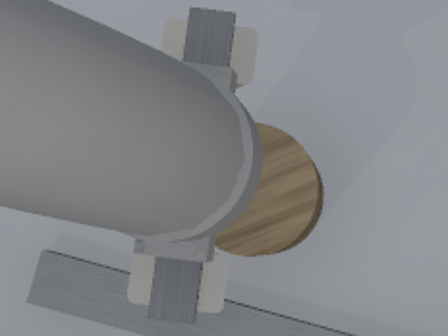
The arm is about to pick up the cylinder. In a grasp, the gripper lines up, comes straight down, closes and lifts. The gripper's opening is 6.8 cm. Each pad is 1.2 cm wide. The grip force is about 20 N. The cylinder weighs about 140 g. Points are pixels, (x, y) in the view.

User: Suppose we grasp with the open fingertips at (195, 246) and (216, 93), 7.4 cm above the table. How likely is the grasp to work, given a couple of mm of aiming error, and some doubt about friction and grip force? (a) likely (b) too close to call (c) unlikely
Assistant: b
